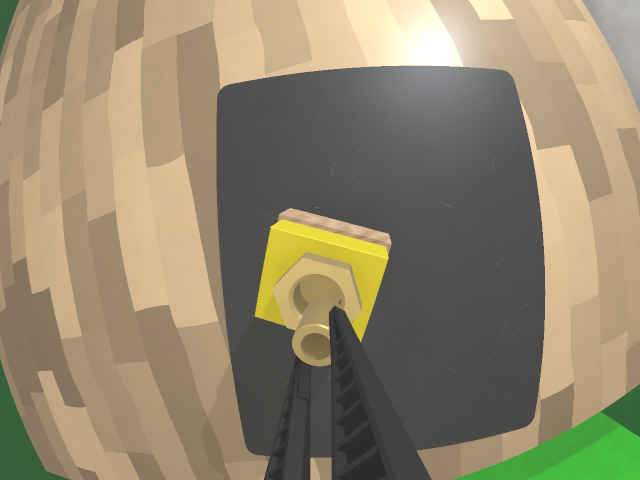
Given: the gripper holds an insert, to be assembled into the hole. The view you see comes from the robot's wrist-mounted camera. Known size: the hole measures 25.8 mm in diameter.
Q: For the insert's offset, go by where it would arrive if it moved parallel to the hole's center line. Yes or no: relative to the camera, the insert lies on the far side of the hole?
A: Yes
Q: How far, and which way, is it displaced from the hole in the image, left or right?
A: 7.2 mm right
